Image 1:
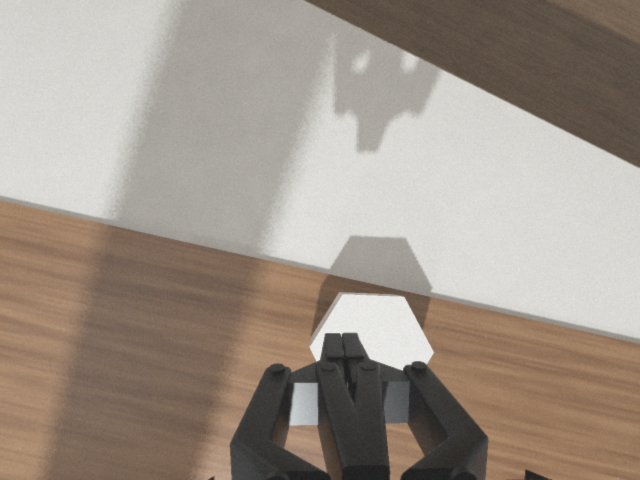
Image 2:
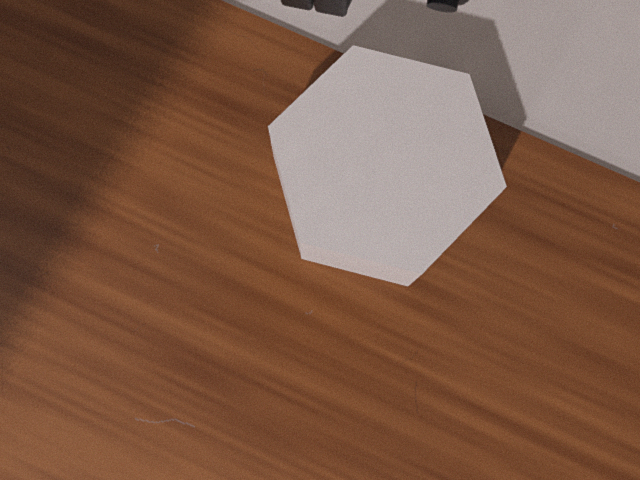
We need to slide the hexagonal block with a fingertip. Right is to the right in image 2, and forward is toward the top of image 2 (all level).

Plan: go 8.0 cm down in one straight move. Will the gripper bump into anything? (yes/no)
yes
